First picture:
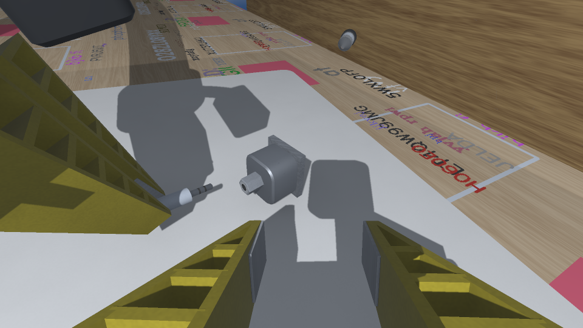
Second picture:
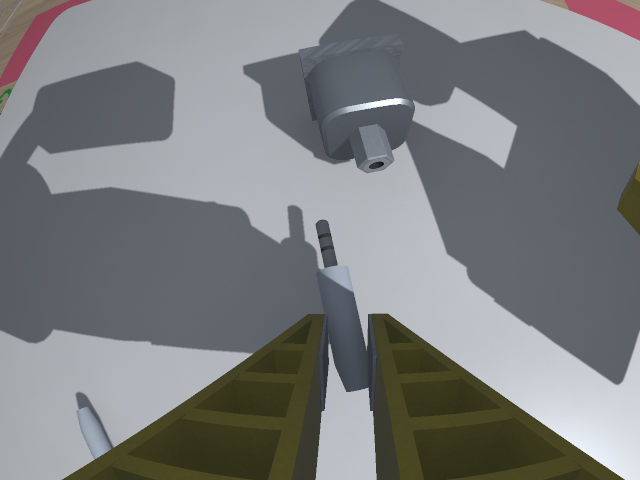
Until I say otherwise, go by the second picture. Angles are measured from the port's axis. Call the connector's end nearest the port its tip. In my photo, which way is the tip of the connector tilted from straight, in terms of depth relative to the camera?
Away from the camera
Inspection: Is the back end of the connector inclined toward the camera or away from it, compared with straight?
The back end is inclined 7° toward the camera.
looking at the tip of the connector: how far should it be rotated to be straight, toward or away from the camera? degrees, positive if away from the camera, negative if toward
-7°
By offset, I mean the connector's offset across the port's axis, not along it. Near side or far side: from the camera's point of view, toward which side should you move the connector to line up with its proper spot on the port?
Near side
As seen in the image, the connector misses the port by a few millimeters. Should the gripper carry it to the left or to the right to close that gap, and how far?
To the right, 17.9 mm
